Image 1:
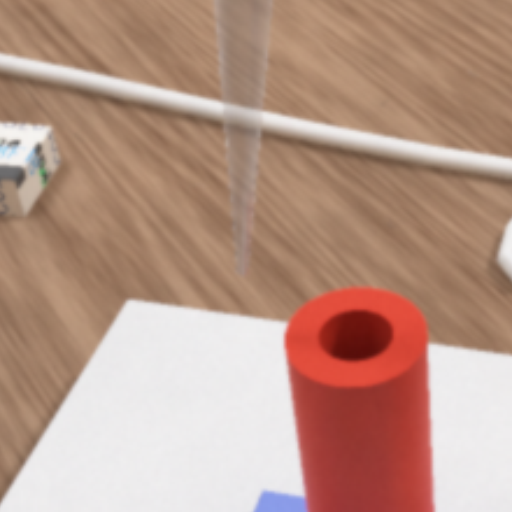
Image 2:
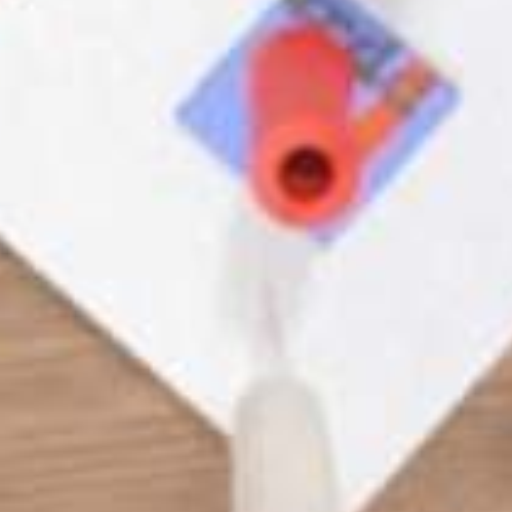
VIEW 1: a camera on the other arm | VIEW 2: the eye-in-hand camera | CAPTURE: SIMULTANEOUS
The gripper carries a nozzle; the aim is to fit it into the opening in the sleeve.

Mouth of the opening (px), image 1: (355, 334)
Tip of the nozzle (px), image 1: (242, 272)
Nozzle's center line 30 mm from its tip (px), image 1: (243, 73)
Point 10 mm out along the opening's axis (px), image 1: (350, 278)
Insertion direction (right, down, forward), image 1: [0.01, 0.78, 0.63]
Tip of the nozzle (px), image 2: (261, 274)
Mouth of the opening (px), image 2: (306, 174)
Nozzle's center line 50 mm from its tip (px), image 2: (279, 430)
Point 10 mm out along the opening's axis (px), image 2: (307, 198)
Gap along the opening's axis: 10.6 mm
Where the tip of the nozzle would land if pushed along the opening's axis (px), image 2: (262, 244)
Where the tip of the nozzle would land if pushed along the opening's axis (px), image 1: (251, 333)
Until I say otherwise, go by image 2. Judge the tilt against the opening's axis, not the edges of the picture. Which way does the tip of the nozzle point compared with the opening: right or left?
Left
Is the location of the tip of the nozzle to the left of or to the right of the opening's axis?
Left
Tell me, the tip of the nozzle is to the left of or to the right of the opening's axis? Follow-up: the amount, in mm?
Left, 7.4 mm
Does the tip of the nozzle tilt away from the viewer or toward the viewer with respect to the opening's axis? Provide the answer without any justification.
Away
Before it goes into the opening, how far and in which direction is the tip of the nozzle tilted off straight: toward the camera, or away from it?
6.0° away from the camera
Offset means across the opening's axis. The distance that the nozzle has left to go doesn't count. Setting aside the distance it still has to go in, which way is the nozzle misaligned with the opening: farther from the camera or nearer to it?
Farther
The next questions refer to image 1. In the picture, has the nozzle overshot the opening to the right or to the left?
It has overshot to the left.
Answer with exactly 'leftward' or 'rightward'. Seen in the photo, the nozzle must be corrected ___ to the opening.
rightward
